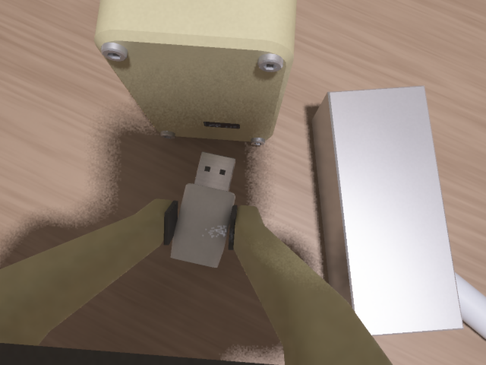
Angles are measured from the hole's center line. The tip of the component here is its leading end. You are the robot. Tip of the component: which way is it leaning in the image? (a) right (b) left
a
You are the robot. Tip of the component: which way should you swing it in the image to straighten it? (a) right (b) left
b
